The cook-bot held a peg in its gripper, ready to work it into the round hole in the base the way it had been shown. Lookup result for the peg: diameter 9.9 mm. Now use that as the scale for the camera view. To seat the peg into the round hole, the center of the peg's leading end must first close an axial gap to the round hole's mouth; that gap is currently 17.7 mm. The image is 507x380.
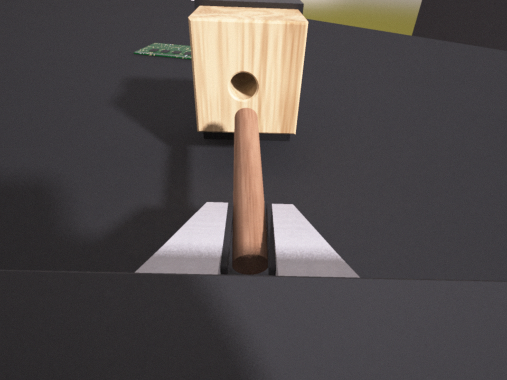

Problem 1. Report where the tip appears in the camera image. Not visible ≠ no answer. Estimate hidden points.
(246, 117)
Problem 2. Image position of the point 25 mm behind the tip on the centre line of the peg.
(247, 153)
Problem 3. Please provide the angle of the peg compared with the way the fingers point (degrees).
11
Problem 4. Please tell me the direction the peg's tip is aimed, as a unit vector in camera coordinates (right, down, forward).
[-0.04, -0.69, 0.72]
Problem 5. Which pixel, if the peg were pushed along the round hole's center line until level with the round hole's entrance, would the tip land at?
(246, 102)
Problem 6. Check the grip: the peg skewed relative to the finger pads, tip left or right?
Left
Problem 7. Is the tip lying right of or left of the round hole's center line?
Right
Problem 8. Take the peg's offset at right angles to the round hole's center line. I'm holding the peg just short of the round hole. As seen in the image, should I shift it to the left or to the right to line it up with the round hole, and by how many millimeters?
To the left, 2.0 mm
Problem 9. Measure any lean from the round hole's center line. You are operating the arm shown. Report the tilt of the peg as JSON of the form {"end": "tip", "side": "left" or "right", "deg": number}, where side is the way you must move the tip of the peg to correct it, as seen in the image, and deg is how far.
{"end": "tip", "side": "right", "deg": 2}
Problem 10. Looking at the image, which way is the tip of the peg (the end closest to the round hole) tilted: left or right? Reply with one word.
left
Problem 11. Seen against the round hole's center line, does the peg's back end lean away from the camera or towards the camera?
Away
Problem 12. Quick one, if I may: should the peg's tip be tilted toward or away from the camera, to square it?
Away
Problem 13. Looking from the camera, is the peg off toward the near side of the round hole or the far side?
Far side
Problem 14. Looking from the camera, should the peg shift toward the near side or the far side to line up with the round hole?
Near side
